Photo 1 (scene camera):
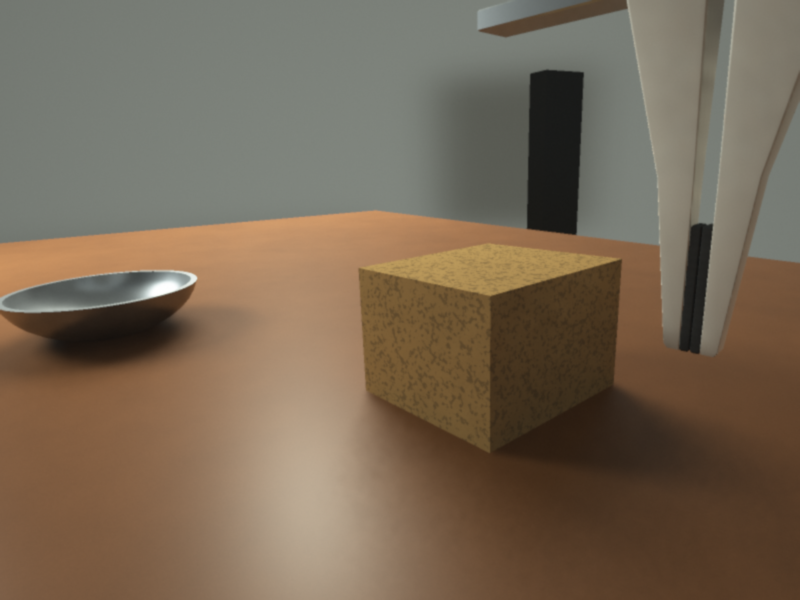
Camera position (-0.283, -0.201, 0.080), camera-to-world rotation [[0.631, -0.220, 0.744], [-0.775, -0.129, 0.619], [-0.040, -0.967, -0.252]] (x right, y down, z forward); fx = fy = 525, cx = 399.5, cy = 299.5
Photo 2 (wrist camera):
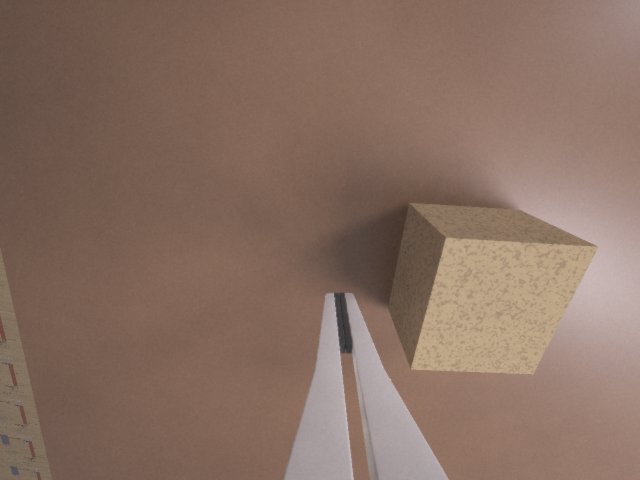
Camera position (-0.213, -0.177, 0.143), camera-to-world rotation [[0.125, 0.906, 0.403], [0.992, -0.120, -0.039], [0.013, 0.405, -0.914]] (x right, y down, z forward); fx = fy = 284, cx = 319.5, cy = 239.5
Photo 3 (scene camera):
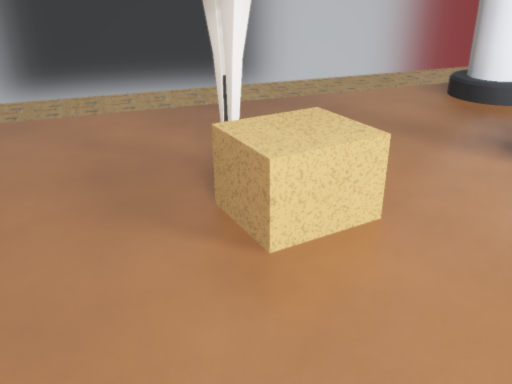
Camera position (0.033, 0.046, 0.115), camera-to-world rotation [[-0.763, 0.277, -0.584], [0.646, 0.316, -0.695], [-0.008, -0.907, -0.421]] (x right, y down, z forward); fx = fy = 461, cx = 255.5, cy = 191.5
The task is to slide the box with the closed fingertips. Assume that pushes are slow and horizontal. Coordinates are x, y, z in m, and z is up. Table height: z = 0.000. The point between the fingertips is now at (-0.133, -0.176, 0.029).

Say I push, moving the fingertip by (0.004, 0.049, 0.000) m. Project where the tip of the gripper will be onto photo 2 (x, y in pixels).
(440, 292)

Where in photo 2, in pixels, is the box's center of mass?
(468, 284)

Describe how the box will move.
It slides along with almost no turn.

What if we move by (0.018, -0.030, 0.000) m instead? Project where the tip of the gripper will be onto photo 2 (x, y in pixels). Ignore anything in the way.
(283, 333)

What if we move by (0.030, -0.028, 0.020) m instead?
(288, 381)

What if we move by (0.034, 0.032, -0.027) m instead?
(393, 310)

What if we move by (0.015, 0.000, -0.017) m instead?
(339, 300)
